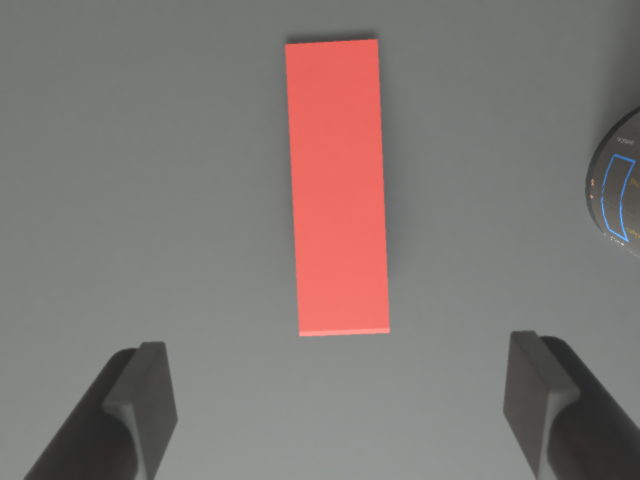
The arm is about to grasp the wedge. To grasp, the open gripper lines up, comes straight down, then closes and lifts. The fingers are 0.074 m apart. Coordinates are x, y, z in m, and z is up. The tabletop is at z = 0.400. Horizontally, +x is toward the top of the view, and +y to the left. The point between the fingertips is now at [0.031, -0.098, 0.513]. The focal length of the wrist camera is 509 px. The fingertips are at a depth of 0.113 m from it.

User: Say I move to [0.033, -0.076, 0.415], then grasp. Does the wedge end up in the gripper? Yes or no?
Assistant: No

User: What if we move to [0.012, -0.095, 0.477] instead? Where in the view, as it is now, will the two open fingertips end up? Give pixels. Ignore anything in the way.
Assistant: [202, 362] and [448, 355]

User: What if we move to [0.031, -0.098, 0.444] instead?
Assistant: [228, 264] and [440, 256]
